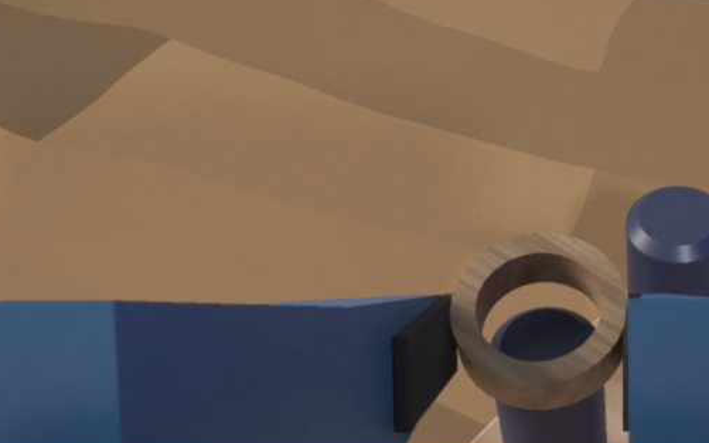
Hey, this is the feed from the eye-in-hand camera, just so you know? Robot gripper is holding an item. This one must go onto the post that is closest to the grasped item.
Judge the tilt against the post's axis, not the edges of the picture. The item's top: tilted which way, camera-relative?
Toward the camera.

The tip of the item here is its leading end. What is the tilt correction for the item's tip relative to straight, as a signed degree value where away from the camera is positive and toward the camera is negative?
-7°
